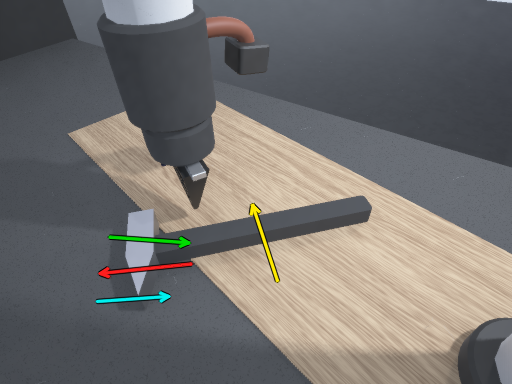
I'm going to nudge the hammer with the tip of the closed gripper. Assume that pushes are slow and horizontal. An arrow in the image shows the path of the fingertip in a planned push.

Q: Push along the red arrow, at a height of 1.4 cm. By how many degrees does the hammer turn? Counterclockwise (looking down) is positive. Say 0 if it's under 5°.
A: -47
